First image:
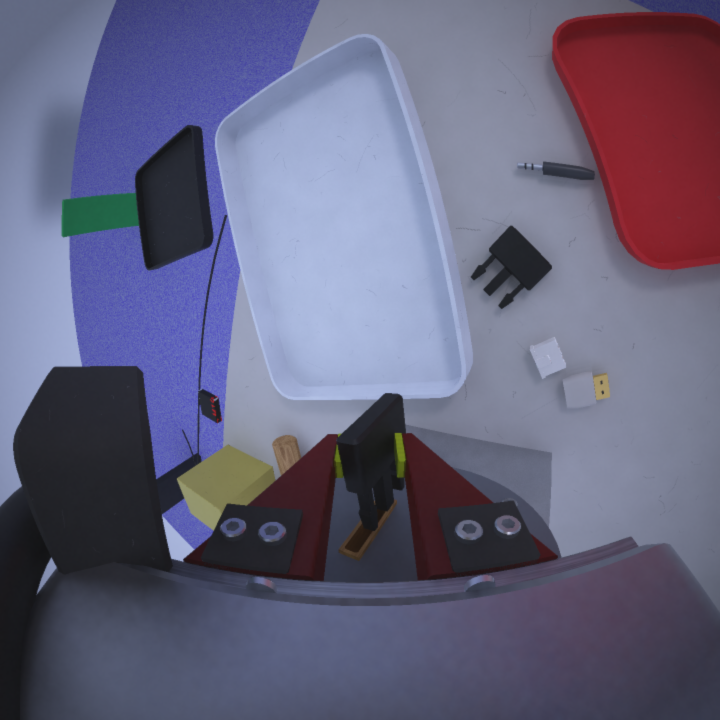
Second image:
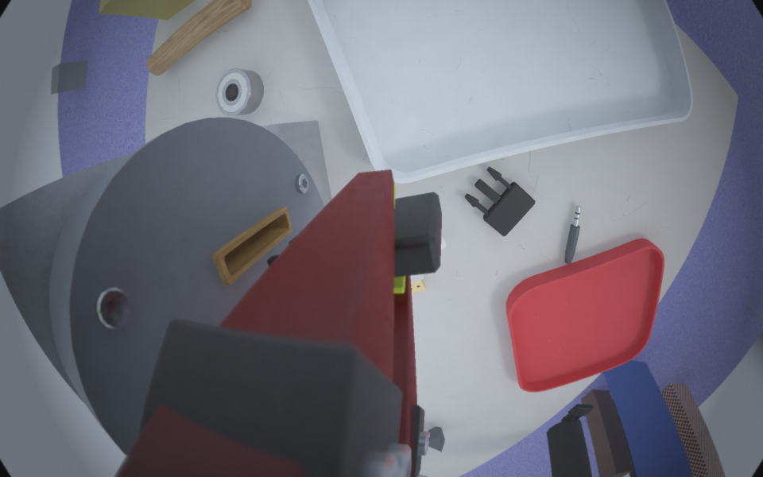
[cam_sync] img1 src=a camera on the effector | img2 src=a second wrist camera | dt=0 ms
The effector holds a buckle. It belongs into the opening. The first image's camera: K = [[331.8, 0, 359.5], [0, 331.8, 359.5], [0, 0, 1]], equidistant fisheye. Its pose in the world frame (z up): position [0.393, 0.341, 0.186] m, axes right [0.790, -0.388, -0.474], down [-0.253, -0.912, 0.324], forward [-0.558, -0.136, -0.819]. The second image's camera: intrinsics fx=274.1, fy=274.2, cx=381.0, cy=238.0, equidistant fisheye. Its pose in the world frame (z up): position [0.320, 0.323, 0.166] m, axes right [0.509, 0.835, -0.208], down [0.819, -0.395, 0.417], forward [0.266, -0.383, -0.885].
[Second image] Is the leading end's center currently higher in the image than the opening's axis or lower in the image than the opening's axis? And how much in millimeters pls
Lower, 1.7 mm
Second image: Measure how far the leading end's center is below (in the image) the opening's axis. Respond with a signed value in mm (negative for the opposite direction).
1.7
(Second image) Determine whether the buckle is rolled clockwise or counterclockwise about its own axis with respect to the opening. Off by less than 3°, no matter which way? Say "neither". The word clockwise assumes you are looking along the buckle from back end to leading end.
neither
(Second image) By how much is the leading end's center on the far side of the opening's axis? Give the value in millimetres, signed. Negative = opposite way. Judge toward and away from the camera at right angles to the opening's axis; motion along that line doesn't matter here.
5.6
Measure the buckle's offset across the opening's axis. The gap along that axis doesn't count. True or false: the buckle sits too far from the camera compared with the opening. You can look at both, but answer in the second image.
True
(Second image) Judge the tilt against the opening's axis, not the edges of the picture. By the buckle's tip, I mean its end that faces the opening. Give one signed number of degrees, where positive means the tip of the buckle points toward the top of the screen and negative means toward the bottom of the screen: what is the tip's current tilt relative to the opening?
-6
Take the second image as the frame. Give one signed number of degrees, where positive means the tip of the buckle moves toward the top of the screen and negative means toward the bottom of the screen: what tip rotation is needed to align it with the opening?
6
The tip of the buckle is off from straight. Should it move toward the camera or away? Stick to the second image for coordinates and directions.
toward
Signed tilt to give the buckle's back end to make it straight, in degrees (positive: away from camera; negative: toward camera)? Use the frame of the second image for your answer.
+3°
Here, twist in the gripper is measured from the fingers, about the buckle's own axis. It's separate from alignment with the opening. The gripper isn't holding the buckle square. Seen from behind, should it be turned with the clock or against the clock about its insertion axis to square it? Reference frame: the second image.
It should be turned against the clock.
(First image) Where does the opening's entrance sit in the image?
(369,523)
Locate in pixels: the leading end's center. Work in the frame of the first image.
(385,506)
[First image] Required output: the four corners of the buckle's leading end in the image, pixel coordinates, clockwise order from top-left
(394,484), (404,486), (374,531), (363,528)
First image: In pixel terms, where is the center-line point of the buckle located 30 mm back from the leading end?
(375,432)
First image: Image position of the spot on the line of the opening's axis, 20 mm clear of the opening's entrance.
(368,482)
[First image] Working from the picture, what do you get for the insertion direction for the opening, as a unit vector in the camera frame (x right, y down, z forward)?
[0.04, 0.94, 0.35]
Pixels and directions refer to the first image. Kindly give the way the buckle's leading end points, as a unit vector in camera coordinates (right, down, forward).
[0.14, 0.95, 0.29]
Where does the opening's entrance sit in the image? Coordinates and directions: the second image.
(261,240)
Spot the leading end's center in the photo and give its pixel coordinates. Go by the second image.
(294,245)
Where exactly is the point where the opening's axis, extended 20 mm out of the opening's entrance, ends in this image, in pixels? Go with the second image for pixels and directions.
(332,237)
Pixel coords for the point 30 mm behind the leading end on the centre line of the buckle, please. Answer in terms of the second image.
(409,227)
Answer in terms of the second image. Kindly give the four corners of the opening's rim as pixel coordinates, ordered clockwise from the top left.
(223,257), (285,212), (289,228), (231,277)
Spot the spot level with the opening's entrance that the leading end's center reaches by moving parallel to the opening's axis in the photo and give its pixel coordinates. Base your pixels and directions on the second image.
(274,246)
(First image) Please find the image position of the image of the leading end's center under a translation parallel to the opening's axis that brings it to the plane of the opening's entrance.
(385,518)
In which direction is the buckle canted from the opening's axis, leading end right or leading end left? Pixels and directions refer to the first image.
Right
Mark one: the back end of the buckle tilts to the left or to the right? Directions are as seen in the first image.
left
